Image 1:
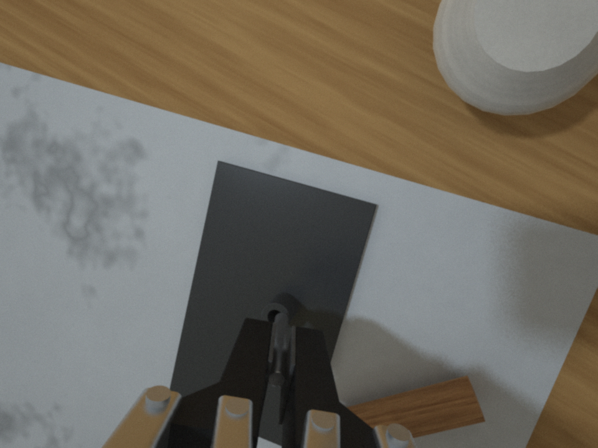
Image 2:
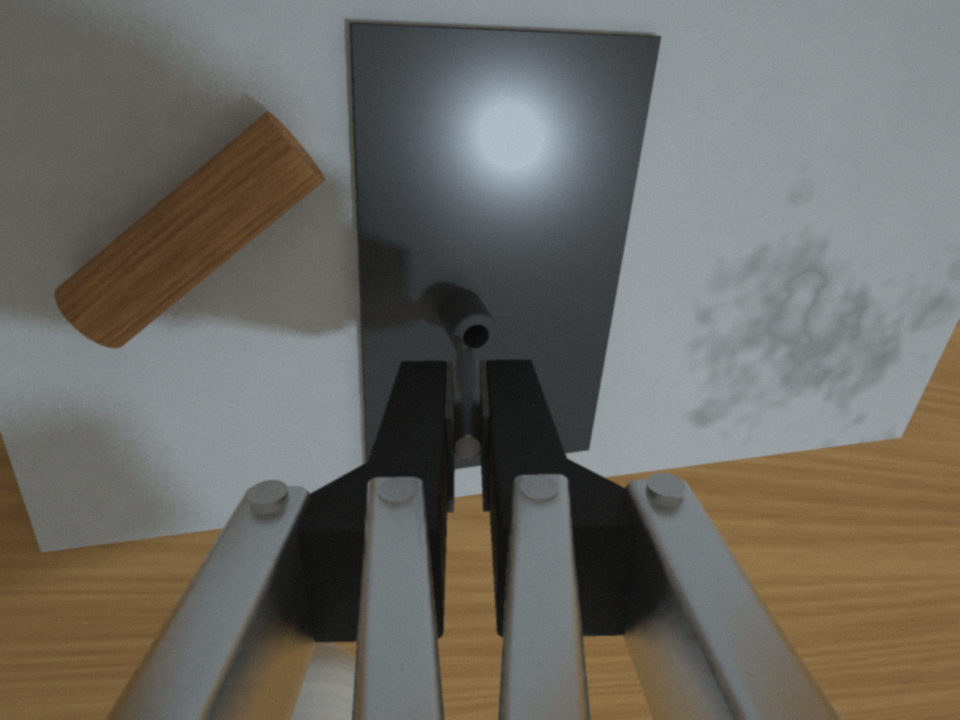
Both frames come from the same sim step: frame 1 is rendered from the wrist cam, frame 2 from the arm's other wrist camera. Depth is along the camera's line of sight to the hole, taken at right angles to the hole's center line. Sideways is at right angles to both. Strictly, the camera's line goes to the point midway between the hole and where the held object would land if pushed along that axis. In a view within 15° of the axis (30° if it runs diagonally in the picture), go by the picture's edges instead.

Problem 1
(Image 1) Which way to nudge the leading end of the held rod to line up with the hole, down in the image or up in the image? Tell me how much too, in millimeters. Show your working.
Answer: Tip at (281, 318), hole at (275, 317)
Gap along the axis ≈ 4.3 mm
Pushed straight in, it lands at (285, 314)
Its miss has a component of 4.0 px up in the image
Scale that way ≈ 2.73 px/mm
Offset = 4.0 / 2.73 = 1.5 mm
=> down, 1.5 mm
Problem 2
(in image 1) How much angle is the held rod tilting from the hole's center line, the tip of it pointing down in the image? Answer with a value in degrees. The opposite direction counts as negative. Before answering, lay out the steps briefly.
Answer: Tip at (281, 318)
30 mm back along its center line: (277, 372)
If it were straight, that would be at (251, 357)
The difference has a component of 13.3 px down in the image
At about 3.49 px/mm, that's 13.3 / 3.49 = 3.8 mm
Its rear end leans asin(3.8 / 30) = 7° that way, so its tip points up in the image
=> -7
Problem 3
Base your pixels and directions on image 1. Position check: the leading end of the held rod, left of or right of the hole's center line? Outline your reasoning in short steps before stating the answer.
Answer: Tip at (281, 318), hole at (275, 317)
Gap along the axis ≈ 4.3 mm
Pushed straight in, it lands at (285, 314)
Its miss has a component of 10.1 px right
Scale that way ≈ 2.74 px/mm
Offset = 10.1 / 2.74 = 3.7 mm
=> right
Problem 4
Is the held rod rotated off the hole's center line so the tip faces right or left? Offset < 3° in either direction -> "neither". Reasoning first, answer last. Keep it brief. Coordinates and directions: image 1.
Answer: Tip at (281, 318)
30 mm back along its center line: (277, 372)
If it were straight, that would be at (251, 357)
The difference has a component of 25.0 px right
At about 3.54 px/mm, that's 25.0 / 3.54 = 7.1 mm
Its rear end leans asin(7.1 / 30) = 14° that way, so its tip points left
=> left
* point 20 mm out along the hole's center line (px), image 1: (256, 340)
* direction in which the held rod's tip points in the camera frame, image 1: [0.00, -0.26, 0.97]
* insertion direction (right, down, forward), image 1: [0.24, -0.13, 0.96]
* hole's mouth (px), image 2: (476, 336)
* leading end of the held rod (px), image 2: (466, 357)
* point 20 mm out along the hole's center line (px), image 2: (505, 386)
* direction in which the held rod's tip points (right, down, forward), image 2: [-0.02, -0.44, 0.90]
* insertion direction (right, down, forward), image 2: [-0.28, -0.49, 0.82]
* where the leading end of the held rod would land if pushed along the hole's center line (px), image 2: (461, 347)
